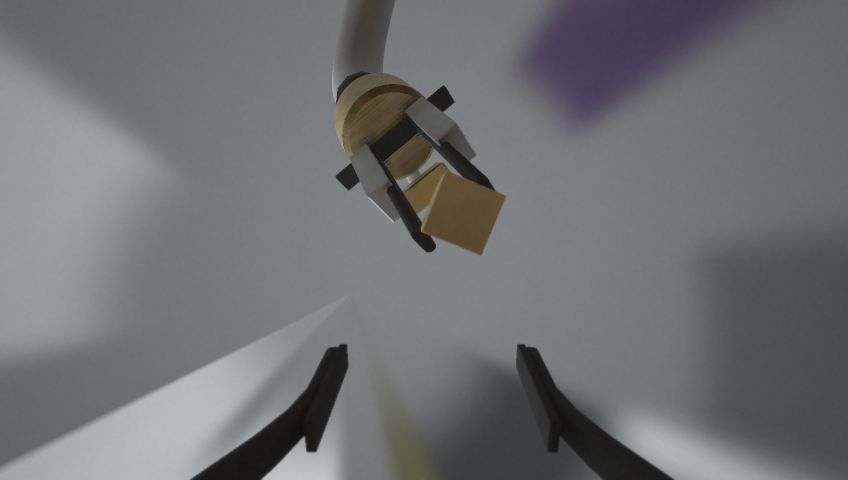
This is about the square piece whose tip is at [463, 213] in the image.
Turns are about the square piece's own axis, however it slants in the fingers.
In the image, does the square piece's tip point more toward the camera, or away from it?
Toward
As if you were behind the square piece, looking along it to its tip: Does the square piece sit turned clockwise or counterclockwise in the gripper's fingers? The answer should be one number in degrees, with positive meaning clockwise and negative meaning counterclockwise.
+29
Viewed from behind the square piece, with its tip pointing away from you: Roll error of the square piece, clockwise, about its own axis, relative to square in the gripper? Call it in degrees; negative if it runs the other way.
+29
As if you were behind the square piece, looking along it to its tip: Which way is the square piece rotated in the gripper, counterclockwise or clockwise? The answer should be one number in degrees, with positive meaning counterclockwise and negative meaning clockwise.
-29
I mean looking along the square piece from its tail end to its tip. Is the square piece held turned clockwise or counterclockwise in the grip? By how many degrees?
29° clockwise
